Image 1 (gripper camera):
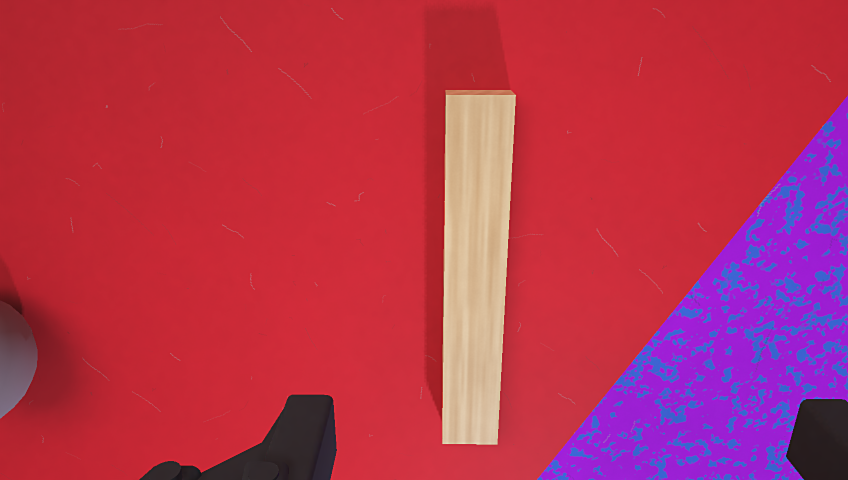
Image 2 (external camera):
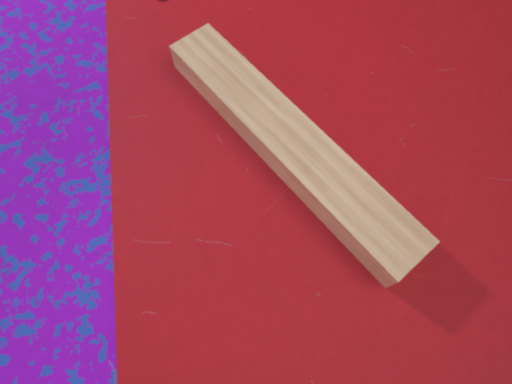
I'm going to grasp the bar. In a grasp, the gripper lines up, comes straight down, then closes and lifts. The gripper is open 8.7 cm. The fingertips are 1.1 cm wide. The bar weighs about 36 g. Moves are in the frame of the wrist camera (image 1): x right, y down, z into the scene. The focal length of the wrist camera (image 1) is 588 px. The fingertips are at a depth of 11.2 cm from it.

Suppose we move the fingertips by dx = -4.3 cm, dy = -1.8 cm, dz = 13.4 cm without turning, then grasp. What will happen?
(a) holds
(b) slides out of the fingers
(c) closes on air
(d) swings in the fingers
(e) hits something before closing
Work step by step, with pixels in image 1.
Open fingertips: [280, 282] and [488, 283]
Their height above the table: 0.9 cm
Way in: a finger hits the bar at [493, 275].
Answer: e
